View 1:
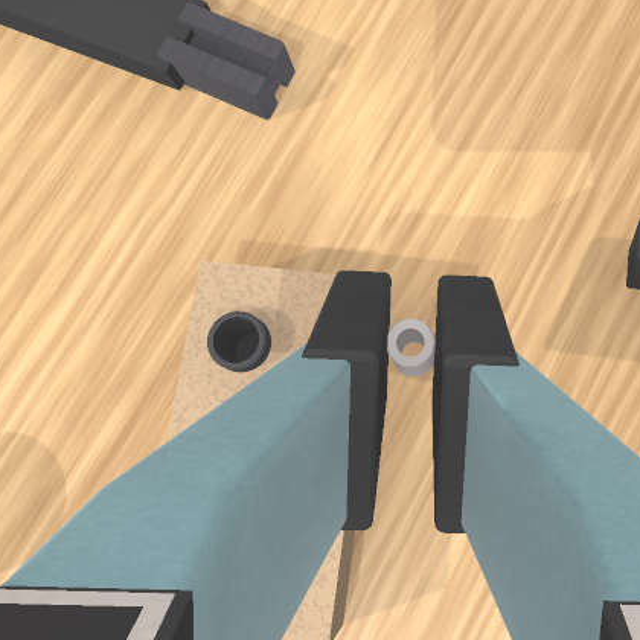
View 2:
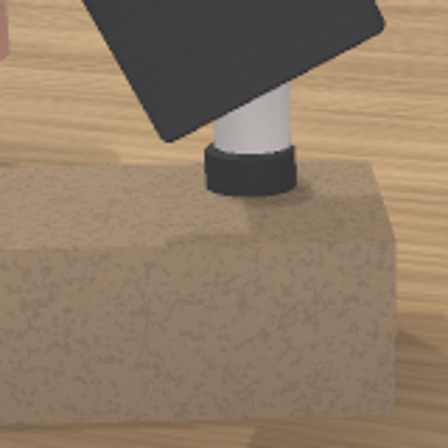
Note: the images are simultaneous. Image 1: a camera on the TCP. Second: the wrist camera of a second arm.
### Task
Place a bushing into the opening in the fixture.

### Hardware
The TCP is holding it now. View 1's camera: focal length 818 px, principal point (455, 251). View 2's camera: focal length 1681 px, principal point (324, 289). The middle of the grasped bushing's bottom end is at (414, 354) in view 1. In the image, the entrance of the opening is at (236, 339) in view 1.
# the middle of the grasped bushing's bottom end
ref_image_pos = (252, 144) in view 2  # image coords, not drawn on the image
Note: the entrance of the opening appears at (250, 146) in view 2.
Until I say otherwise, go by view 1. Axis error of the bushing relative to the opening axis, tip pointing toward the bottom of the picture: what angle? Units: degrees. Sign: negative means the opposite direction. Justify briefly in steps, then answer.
Tip at (414, 354)
10 mm back along its center line: (412, 348)
If it were straight, that would be at (411, 347)
The difference has a component of 0.7 px toward the bottom of the picture
At about 5.57 px/mm, that's 0.7 / 5.57 = 0.1 mm
Its rear end leans asin(0.1 / 10) = 1° that way, so its tip points toward the top of the picture
Answer: -1
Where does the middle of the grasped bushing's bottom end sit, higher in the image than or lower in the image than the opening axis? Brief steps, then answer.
Tip at (414, 354), opening at (236, 339)
Gap along the axis ≈ 9.4 mm
Pushed straight in, it lands at (416, 360)
Its miss has a component of 20.4 px toward the bottom of the picture
Scale that way ≈ 4.93 px/mm
Offset = 20.4 / 4.93 = 4.1 mm
Answer: lower
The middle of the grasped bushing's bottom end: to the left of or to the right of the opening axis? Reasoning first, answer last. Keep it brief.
Tip at (414, 354), opening at (236, 339)
Gap along the axis ≈ 9.4 mm
Pushed straight in, it lands at (416, 360)
Its miss has a component of 180.9 px to the right
Scale that way ≈ 4.94 px/mm
Offset = 180.9 / 4.94 = 36.6 mm
Answer: right
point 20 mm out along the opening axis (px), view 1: (207, 324)
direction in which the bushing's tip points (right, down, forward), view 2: [0.01, 0.94, 0.33]
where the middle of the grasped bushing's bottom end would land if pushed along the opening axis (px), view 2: (253, 227)
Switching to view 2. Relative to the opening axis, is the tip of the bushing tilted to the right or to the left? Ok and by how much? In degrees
right, 1°
